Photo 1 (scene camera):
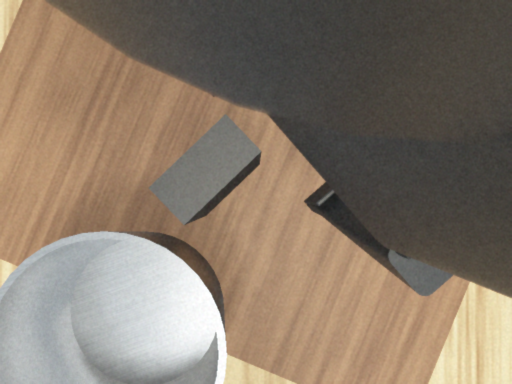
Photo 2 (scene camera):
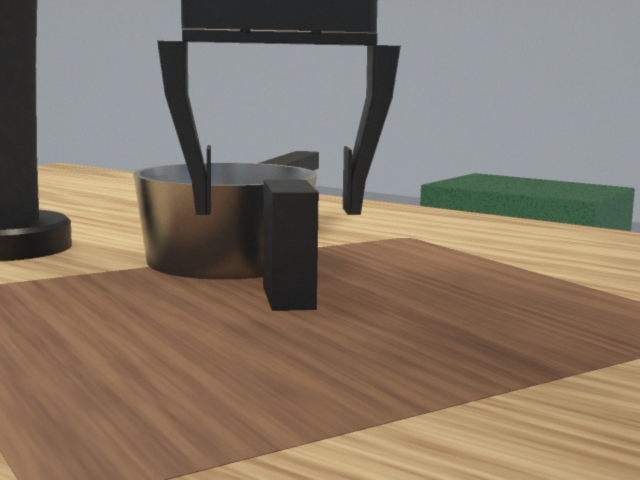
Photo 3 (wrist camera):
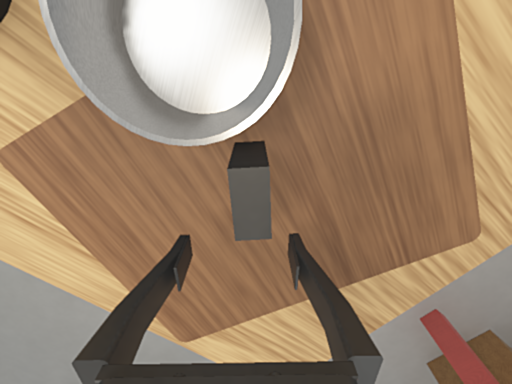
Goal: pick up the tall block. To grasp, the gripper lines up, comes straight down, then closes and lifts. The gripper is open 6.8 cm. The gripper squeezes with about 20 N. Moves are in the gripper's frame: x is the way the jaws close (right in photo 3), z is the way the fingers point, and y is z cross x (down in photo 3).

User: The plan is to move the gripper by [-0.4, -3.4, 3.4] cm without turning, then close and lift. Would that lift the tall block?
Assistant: Yes

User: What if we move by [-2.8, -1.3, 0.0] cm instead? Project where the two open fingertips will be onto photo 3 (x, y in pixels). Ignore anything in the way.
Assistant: [148, 230] and [248, 229]
